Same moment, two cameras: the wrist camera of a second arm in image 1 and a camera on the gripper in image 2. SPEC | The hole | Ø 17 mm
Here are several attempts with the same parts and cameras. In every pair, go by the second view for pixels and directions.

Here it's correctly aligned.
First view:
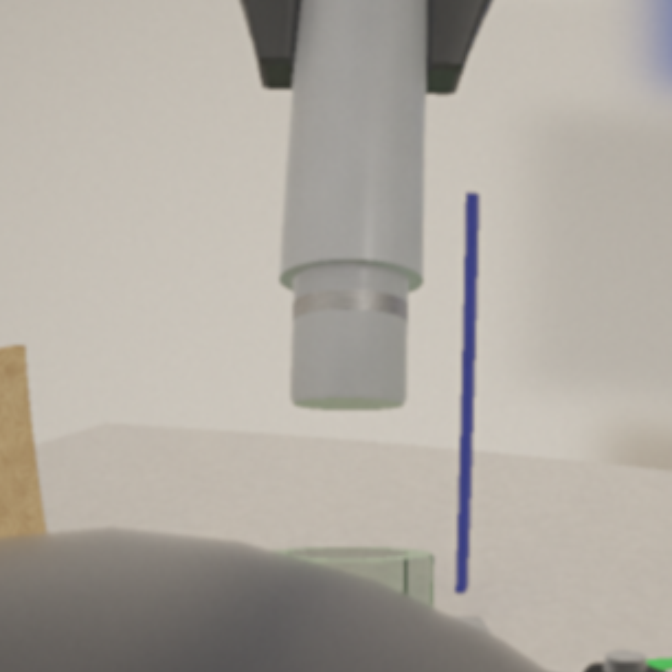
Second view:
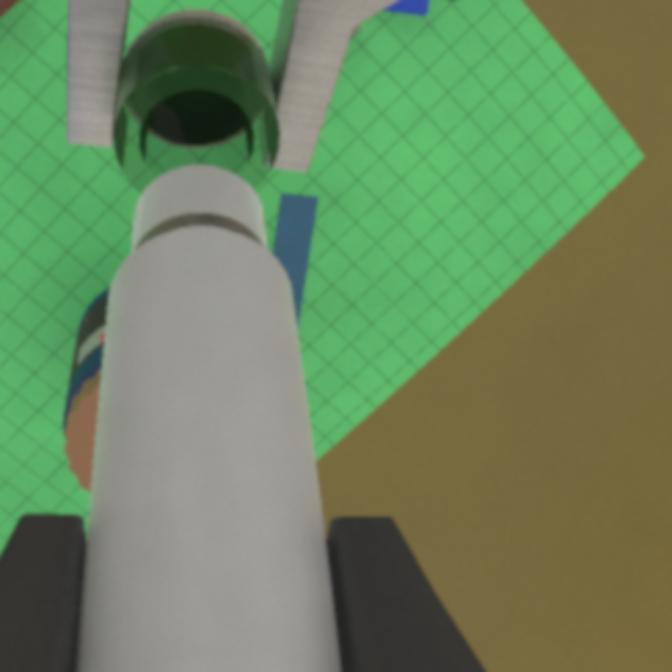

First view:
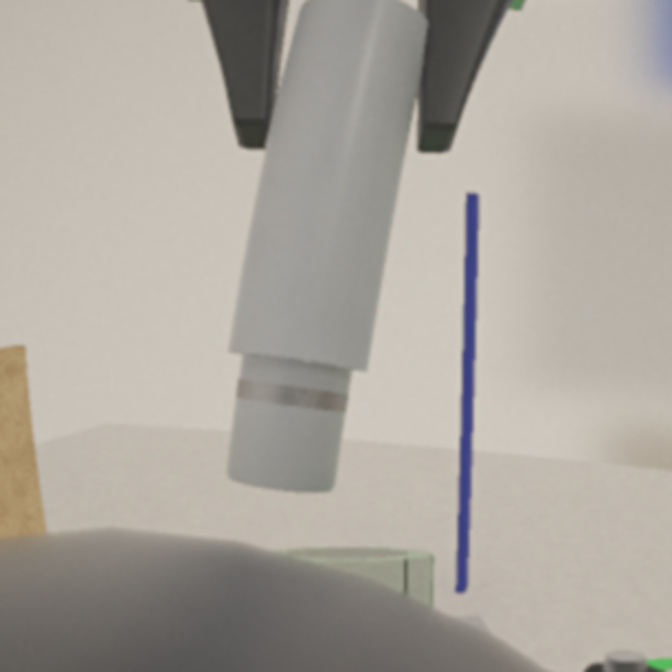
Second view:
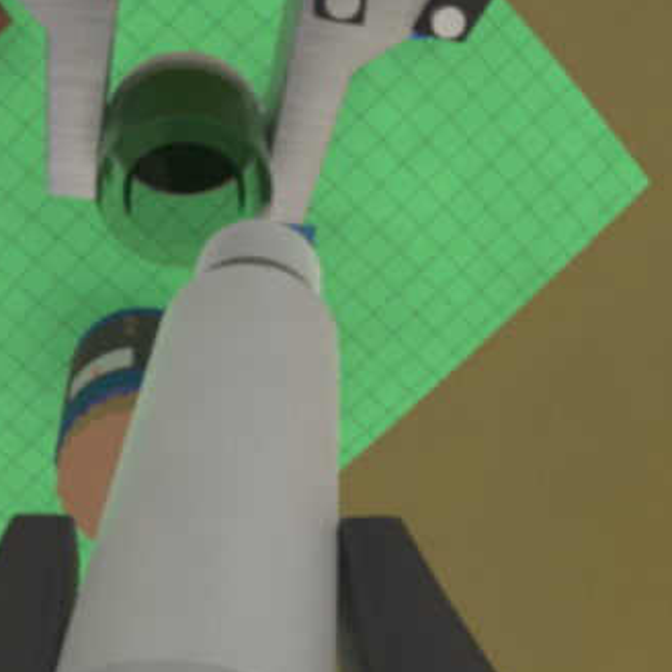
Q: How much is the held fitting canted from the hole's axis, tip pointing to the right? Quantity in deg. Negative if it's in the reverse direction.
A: 7
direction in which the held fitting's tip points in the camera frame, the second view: [0.13, -0.53, 0.84]
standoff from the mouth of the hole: 9.9 mm

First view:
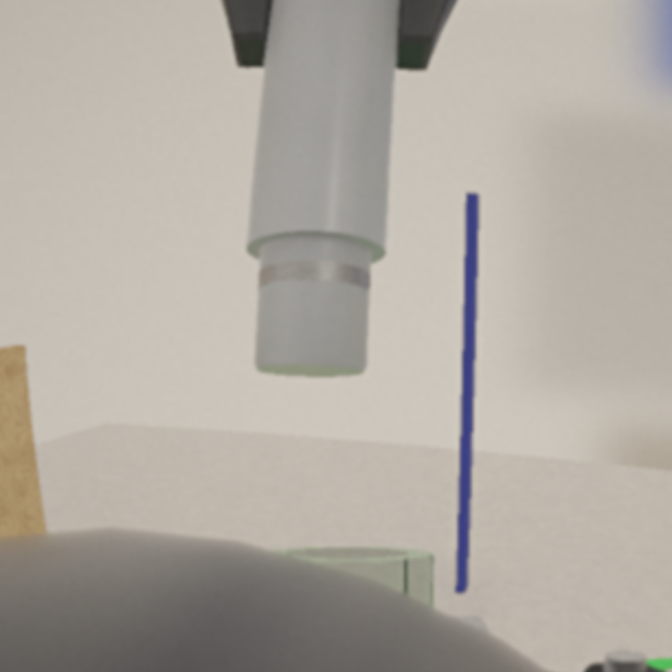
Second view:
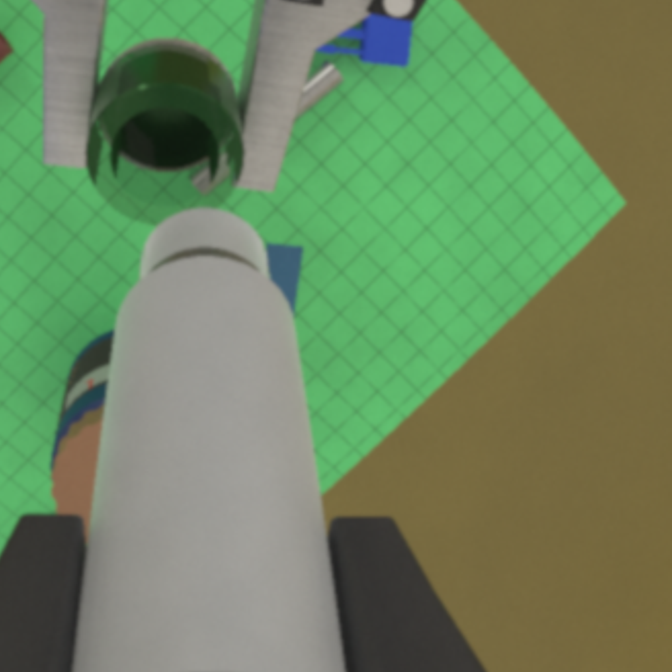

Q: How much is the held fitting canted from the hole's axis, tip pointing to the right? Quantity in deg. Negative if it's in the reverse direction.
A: 1
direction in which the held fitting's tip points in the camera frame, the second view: [0.01, -0.55, 0.83]
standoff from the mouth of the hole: 26.1 mm

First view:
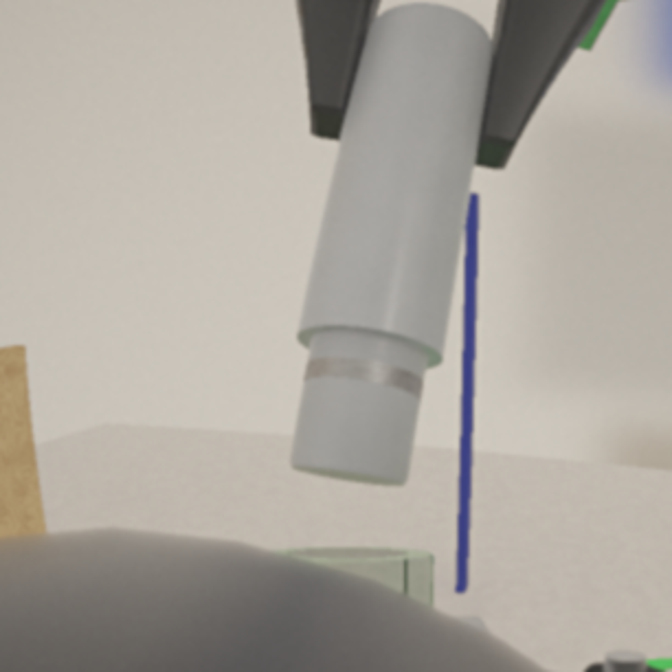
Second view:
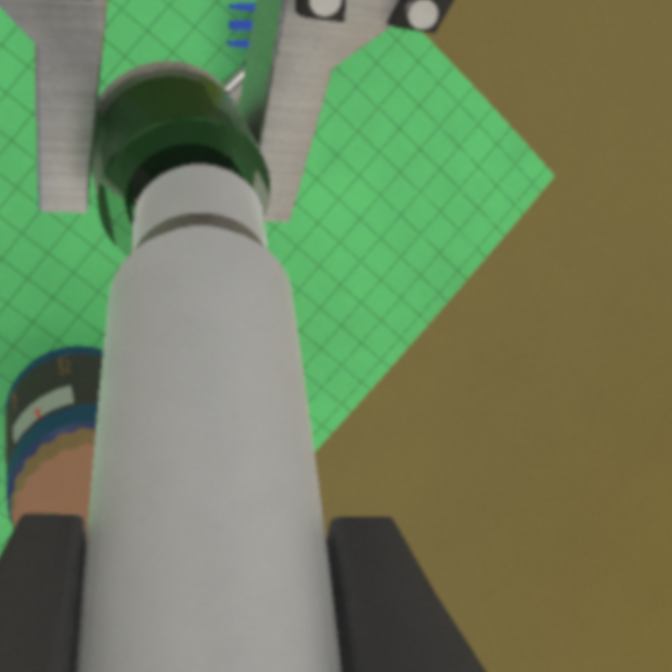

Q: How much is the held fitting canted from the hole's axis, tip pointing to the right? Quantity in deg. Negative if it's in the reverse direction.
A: 10
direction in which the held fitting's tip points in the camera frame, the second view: [0.00, -0.65, 0.76]
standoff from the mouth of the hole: 10.7 mm

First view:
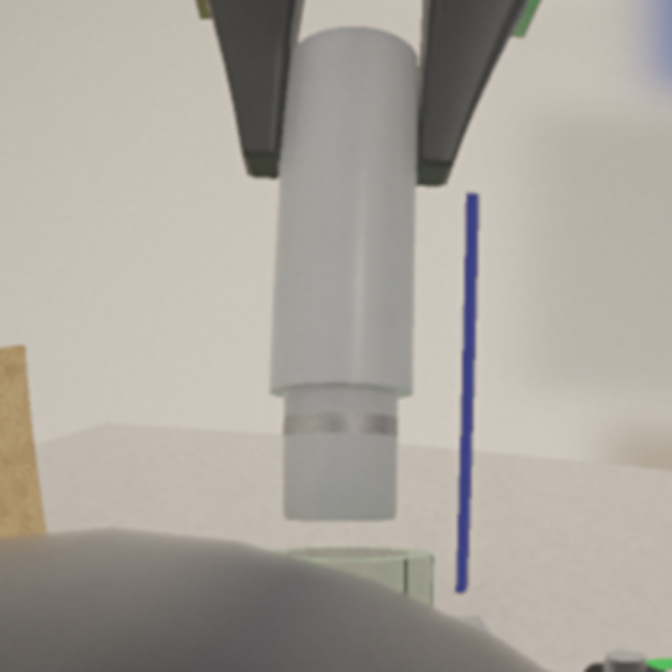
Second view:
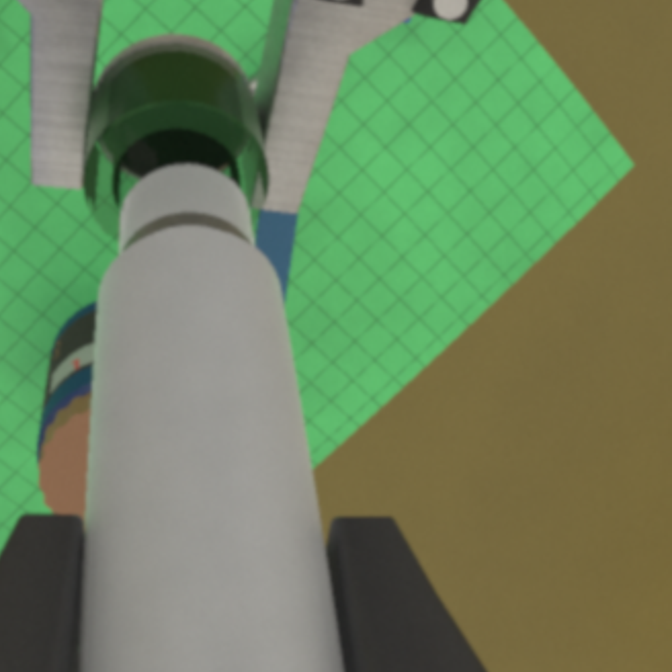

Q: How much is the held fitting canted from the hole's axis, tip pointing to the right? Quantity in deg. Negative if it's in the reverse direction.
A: 0
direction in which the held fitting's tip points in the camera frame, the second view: [-0.03, -0.66, 0.75]
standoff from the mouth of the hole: 4.6 mm
